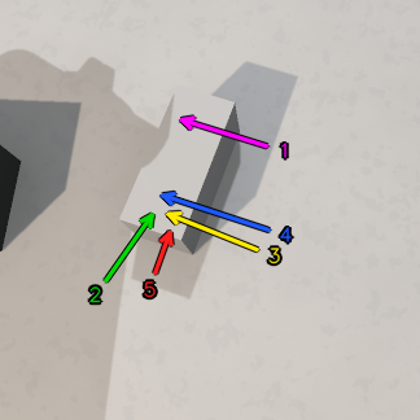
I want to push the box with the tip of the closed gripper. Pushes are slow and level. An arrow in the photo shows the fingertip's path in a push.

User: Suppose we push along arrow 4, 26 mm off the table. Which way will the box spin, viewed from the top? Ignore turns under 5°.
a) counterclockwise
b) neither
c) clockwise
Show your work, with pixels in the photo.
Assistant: The push goes from [268, 230] to [163, 195].
In the photo, it goes mostly left.
The center of mass is at [185, 171].
The push's line passes below the center of mass.
Pushing left, below the center of mass, turns it clockwise.
Answer: c
